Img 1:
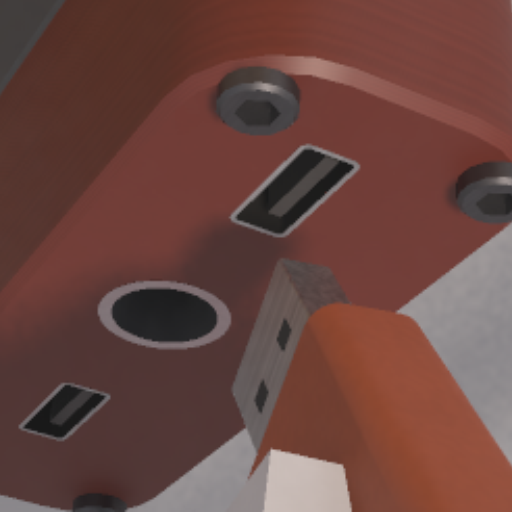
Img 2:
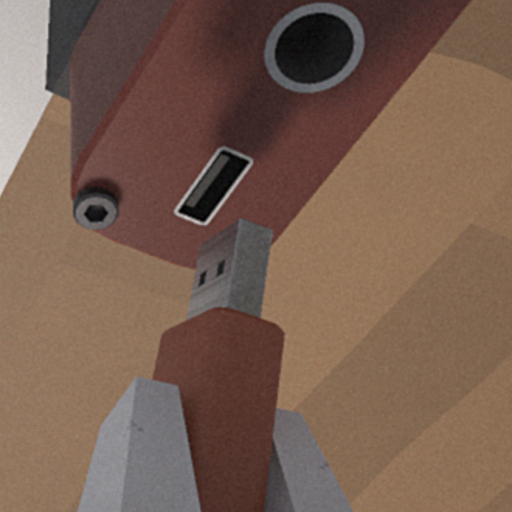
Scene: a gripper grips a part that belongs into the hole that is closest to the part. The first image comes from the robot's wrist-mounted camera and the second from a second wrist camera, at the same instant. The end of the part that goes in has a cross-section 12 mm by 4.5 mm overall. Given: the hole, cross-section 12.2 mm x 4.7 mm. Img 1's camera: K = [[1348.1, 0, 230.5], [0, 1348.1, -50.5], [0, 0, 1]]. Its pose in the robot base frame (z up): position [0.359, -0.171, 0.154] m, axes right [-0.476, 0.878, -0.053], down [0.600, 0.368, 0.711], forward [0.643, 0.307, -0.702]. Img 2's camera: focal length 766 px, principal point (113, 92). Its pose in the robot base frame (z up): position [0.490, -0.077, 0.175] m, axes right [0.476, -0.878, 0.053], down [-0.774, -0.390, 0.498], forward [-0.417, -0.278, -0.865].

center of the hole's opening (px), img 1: (293, 192)
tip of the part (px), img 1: (279, 328)
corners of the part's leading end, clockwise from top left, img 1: (278, 256), (330, 265), (281, 397), (229, 390)
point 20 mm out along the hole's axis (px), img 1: (287, 420)
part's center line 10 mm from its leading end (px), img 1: (317, 404)
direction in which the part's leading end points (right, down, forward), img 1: [-0.23, -0.29, 0.93]
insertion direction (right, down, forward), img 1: [0.05, -0.71, 0.70]
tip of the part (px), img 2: (235, 236)
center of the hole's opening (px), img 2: (213, 187)
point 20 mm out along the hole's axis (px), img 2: (240, 289)
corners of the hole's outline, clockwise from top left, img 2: (222, 148), (250, 161), (204, 223), (176, 212)
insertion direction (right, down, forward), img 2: [-0.05, -0.50, 0.87]
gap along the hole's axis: 0.0119 m
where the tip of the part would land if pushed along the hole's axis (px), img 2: (218, 180)
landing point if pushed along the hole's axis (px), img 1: (283, 200)

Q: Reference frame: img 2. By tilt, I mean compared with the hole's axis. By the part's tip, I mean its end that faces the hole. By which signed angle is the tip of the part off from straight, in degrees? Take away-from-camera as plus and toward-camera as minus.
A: -23°

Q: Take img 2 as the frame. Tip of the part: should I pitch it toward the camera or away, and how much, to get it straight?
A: Away, 23°

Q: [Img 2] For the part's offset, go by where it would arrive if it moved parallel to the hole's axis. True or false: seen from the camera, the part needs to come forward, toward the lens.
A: False

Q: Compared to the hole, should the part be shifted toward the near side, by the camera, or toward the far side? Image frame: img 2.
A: Toward the far side, 0.9 mm.

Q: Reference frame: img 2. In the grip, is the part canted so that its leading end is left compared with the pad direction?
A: no

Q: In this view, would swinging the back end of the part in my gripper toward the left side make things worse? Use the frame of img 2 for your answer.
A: Yes

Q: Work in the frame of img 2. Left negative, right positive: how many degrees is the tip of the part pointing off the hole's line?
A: 23°

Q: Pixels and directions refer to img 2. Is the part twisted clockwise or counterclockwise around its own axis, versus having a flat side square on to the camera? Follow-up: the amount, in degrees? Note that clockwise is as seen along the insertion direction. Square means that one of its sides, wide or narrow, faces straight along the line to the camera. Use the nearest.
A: 23° clockwise

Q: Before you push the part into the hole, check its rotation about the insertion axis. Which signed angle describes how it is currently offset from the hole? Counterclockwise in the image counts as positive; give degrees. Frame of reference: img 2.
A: +7°

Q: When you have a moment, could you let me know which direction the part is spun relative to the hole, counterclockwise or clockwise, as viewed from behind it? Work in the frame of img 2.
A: Counterclockwise

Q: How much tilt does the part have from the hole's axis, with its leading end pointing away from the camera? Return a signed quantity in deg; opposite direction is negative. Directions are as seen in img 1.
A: +28

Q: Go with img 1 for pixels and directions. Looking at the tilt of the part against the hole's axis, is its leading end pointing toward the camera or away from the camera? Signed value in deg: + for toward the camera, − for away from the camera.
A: -28

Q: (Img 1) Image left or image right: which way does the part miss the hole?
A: Image left

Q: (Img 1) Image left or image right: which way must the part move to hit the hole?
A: Image right
